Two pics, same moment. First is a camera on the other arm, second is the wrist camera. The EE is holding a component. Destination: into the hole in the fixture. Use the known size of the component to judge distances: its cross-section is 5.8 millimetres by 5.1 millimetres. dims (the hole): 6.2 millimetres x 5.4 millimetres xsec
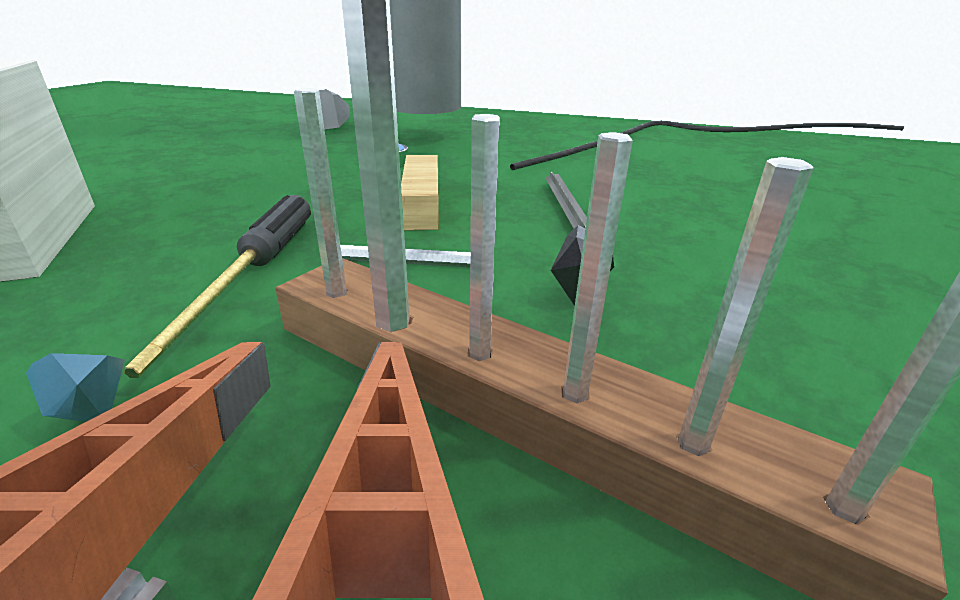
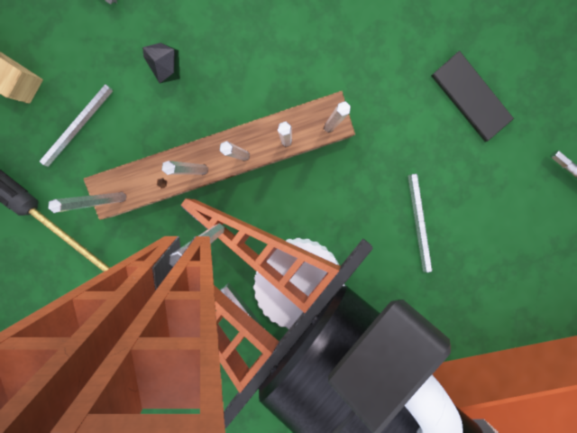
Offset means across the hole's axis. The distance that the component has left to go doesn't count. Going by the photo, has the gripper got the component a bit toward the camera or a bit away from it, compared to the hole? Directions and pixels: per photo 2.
A bit toward the camera, 30.6 mm.
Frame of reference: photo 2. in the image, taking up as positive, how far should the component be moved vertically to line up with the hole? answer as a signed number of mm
+32.0 mm
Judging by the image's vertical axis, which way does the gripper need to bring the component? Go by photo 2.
Up
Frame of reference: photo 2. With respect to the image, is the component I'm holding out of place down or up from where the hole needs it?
down
